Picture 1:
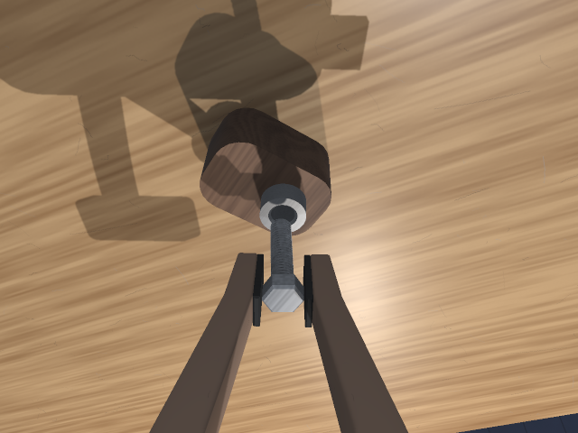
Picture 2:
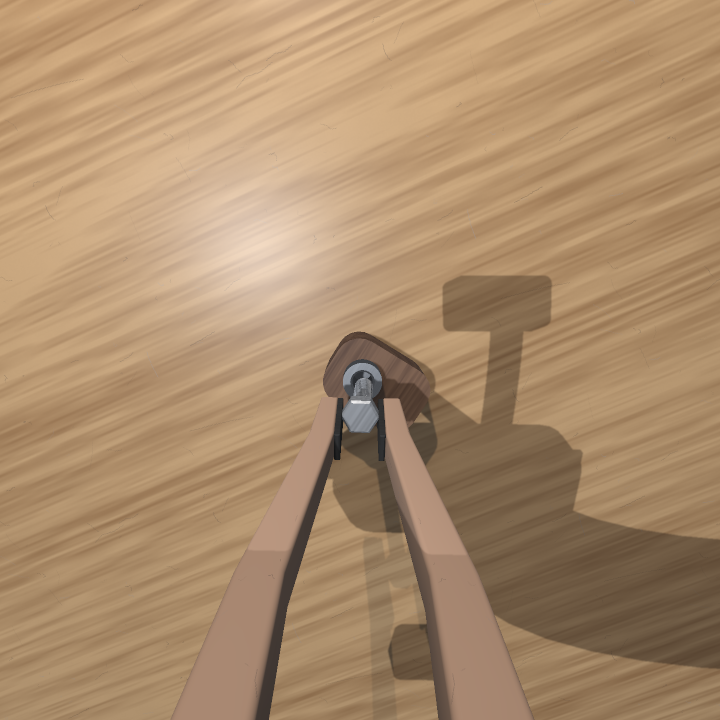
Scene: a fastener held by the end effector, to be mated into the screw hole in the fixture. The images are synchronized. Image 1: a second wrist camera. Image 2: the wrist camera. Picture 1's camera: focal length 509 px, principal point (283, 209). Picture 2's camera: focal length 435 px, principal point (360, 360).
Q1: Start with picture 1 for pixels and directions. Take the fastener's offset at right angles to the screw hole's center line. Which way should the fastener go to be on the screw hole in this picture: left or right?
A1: right

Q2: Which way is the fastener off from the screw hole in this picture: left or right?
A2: left

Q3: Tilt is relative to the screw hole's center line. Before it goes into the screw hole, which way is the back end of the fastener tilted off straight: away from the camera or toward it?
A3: The back end is tilted 3° toward the camera.

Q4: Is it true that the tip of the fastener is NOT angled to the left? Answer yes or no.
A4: no
